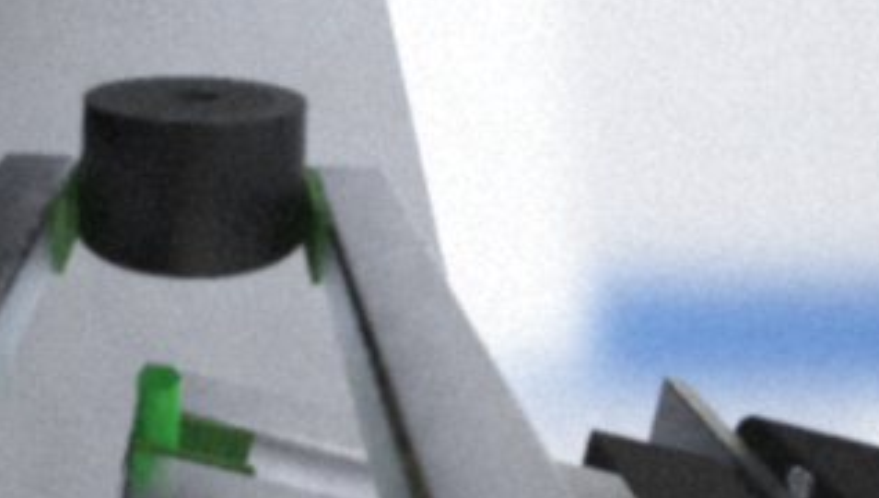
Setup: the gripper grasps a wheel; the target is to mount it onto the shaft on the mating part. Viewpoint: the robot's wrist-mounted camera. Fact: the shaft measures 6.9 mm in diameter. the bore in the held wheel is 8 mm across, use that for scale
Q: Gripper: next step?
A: Swing the wheel's rear end 3° toward the camera, pivoting on its leading end. Shift the wheel 4.1 mm left and 2.7 mm toward the camera. Then slide it straight on.
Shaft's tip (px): (159, 376)
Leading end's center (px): (191, 233)
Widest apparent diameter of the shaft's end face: 44 px
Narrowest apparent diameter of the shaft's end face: 26 px
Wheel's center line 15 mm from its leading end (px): (194, 139)
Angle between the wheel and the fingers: 93°
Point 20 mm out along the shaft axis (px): (164, 250)
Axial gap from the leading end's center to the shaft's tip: 21.7 mm
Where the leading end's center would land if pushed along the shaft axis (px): (185, 367)
